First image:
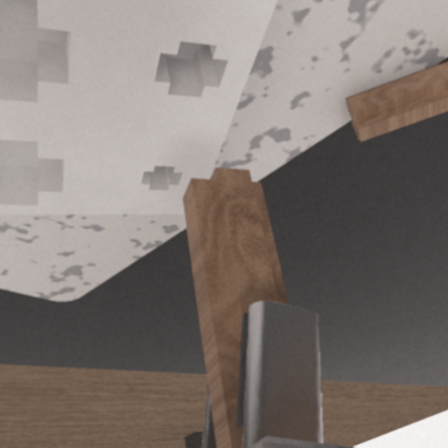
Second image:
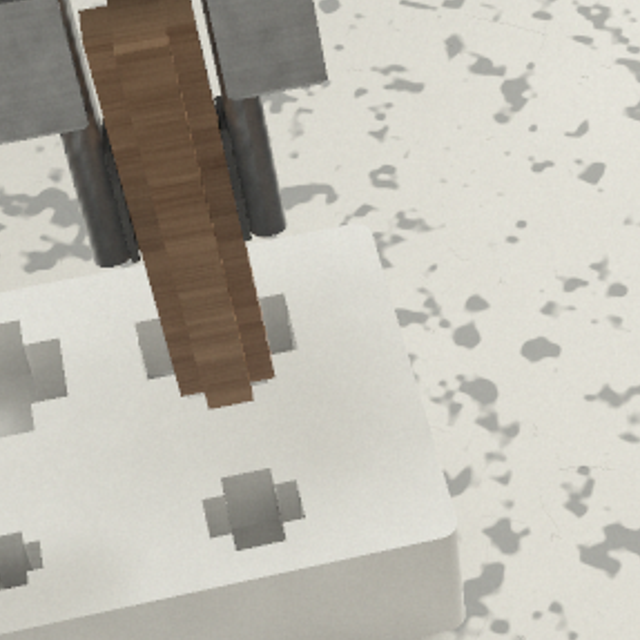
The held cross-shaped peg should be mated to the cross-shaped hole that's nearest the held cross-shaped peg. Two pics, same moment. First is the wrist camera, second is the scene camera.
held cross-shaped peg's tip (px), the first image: (221, 190)
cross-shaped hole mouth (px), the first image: (191, 70)
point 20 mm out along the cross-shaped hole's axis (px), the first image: (202, 122)
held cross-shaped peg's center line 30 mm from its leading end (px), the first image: (242, 305)
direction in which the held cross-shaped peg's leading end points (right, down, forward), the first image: [-0.18, -0.84, 0.52]
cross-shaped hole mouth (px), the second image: (253, 508)
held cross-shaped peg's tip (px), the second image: (225, 371)
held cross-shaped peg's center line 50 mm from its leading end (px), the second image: (174, 167)
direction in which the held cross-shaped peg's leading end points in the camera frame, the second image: [0.06, 0.66, 0.75]
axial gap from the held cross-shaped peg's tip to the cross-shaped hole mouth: 42 mm
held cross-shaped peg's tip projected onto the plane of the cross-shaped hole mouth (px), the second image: (254, 513)
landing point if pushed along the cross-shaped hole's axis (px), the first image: (195, 71)
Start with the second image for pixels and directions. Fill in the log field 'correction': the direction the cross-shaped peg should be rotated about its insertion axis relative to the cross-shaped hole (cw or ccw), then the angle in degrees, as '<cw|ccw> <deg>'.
ccw 2
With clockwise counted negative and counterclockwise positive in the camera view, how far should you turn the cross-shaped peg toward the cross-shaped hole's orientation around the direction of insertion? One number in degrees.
+2°
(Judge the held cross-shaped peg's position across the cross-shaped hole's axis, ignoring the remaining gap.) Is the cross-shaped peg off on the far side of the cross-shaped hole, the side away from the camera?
No
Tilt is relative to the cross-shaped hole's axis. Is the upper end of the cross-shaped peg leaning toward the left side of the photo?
Yes
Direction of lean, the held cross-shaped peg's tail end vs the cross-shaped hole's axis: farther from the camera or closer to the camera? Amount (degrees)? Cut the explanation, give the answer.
farther, 1 degree
